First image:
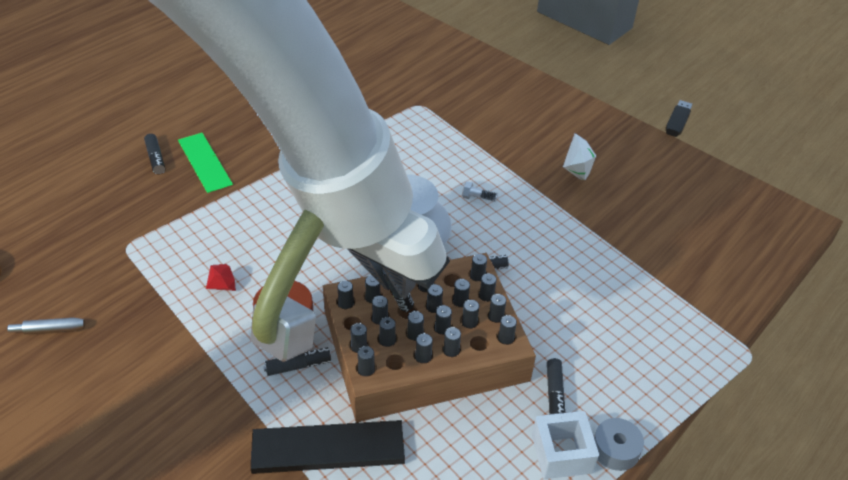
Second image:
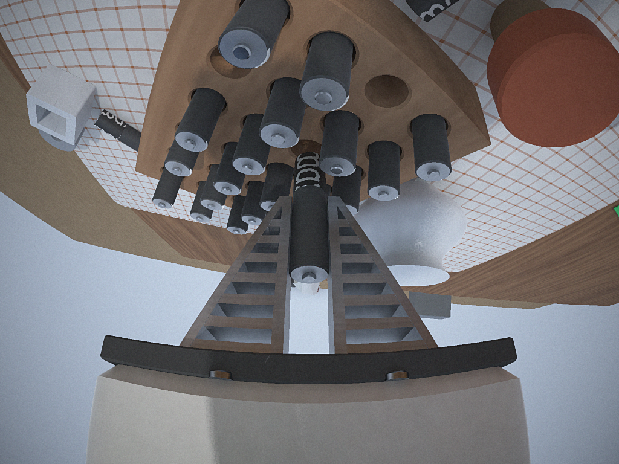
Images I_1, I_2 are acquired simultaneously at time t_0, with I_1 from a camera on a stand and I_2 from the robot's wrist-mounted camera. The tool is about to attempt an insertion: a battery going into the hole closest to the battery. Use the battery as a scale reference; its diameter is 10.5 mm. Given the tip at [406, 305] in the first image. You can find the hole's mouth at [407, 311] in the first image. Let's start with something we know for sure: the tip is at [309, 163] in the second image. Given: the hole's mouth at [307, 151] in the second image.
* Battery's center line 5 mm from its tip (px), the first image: [404, 301]
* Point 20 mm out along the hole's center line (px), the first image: [408, 291]
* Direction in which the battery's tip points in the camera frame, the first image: [0.23, 0.59, 0.78]
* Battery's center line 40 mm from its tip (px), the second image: [309, 262]
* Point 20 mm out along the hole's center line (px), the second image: [298, 200]
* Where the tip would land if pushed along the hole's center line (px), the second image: [311, 153]
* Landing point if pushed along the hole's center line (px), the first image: [406, 309]

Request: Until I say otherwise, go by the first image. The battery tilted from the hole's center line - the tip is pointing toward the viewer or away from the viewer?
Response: Away

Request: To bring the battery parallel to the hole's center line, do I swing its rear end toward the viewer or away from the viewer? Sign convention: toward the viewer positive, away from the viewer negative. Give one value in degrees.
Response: -8

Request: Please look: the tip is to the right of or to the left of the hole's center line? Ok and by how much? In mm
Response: Left, 0.6 mm

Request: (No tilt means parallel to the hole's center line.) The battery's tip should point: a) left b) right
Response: a

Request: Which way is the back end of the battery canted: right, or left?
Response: It's canted left.

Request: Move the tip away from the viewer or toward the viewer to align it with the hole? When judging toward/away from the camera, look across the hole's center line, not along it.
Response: Toward

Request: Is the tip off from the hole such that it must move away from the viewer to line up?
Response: No
